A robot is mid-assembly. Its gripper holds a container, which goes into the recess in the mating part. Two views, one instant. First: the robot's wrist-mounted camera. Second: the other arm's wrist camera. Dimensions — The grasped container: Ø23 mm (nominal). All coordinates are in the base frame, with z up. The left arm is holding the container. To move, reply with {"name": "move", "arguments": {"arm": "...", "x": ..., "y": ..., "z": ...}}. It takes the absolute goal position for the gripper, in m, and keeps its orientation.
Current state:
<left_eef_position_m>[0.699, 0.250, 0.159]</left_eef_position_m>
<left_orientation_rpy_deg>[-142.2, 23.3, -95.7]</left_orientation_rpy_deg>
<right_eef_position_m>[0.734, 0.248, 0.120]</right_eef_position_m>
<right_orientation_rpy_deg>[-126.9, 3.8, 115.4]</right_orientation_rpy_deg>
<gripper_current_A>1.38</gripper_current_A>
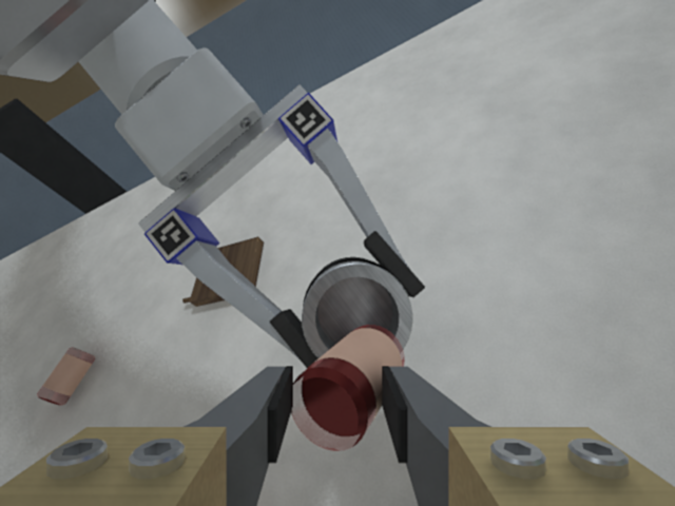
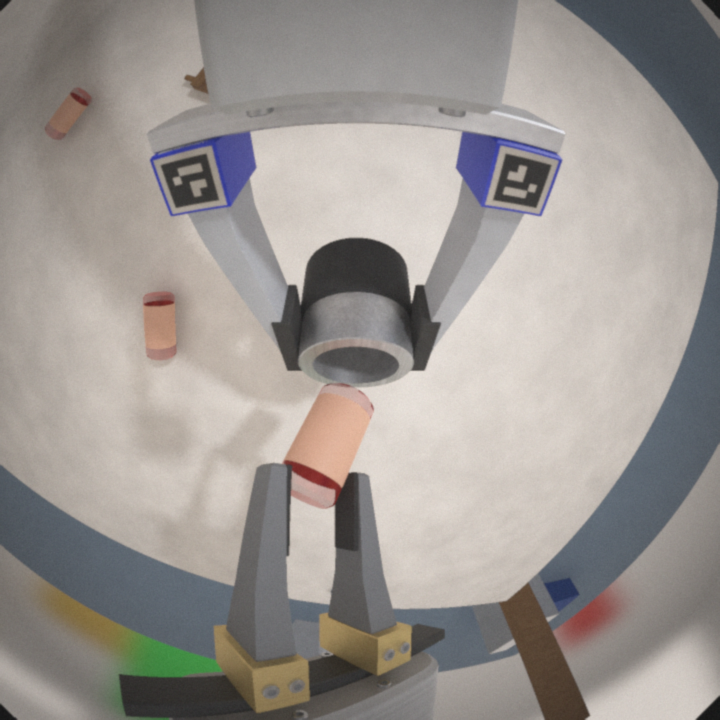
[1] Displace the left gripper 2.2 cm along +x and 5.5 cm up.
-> {"name": "move", "arguments": {"arm": "left", "x": 0.721, "y": 0.250, "z": 0.214}}
